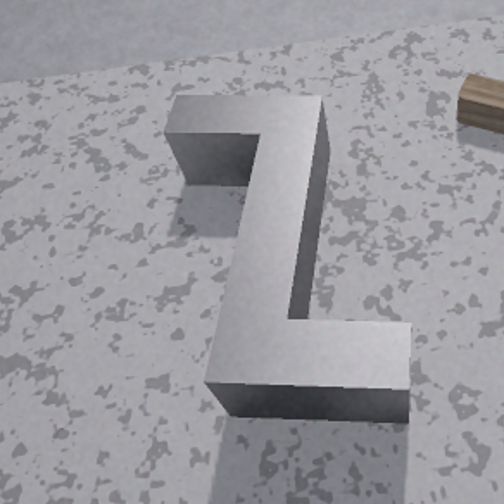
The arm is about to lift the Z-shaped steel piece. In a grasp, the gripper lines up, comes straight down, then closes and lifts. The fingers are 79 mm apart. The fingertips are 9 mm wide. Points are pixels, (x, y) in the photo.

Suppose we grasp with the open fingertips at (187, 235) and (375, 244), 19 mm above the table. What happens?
It's held firmly, and lifts cleanly.
